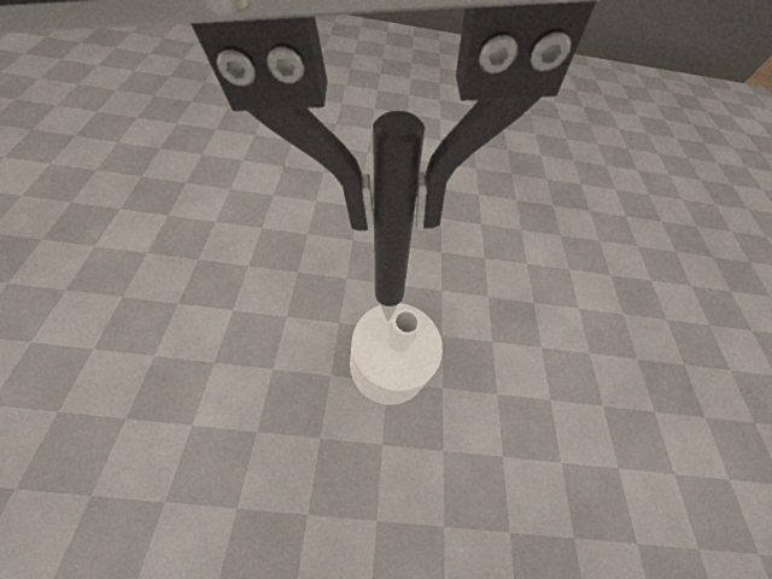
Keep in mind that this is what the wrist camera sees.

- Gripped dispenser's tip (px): (387,319)
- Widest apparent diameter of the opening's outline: 22 px
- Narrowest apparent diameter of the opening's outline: 20 px
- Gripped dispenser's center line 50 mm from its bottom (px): (391,249)
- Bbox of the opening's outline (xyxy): [395, 311, 417, 332]
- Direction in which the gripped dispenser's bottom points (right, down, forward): [-0.02, 0.56, 0.83]
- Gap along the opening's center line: 2.3 mm
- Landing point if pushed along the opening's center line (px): (387,321)
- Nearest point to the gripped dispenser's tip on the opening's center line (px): (407,319)
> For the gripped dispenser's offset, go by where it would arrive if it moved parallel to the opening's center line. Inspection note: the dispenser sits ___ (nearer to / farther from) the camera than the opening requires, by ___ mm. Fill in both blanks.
Nearer to, 3.1 mm
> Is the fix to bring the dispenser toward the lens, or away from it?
Away from the lens, 3.1 mm.
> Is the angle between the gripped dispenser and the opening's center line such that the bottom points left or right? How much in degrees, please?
Right, 6°
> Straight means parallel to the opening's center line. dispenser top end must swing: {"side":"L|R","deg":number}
{"side":"R","deg":6}
